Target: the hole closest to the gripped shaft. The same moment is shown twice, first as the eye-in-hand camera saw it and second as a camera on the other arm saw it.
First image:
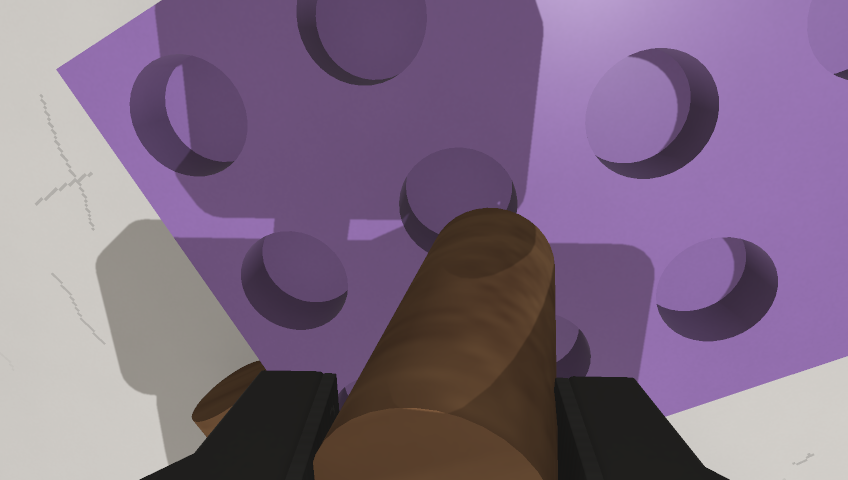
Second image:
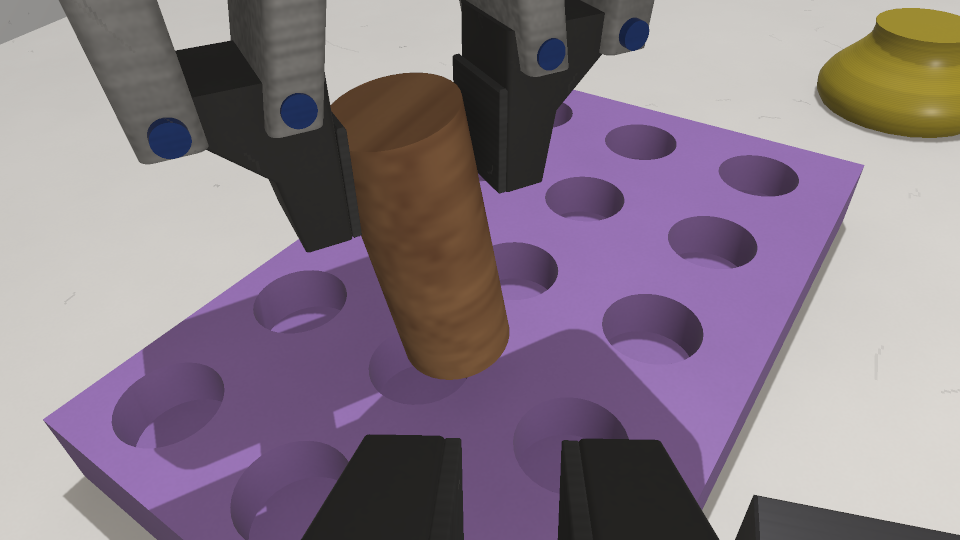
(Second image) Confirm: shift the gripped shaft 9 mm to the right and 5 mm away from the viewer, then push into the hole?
Not yet. That move goes the wrong way. Swing the gripped shaft's rear end 7.7 degrees to the right and 2.9 degrees away from the viewer, pivoting on its leading end. Move the gripped shaft 9 mm to the left and 5 mm away from the viewer. Then guide it straight in.
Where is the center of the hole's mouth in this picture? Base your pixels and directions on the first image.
(457, 206)
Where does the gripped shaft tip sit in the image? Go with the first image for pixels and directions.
(491, 266)
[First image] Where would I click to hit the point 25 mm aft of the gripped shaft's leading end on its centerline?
(472, 338)
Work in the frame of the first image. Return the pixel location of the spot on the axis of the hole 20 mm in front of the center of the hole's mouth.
(455, 243)
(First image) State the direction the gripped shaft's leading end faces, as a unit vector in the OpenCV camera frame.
[0.22, -0.35, 0.91]
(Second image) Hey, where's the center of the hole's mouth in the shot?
(420, 363)
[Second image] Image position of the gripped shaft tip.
(456, 336)
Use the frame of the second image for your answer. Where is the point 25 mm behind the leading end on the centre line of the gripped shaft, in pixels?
(431, 250)
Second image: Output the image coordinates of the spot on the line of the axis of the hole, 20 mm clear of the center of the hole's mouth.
(411, 298)
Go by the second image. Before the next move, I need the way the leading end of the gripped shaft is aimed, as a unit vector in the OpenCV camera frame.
[0.16, 0.70, 0.69]
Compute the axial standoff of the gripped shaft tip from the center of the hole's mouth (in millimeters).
12
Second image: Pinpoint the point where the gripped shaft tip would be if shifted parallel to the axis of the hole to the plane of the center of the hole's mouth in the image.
(460, 374)
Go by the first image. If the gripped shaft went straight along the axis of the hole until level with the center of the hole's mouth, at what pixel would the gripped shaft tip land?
(488, 242)
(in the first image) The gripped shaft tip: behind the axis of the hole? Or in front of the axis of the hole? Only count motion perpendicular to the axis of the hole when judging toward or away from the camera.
behind
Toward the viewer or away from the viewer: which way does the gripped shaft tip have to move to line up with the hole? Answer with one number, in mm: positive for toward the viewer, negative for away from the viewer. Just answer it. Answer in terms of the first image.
8
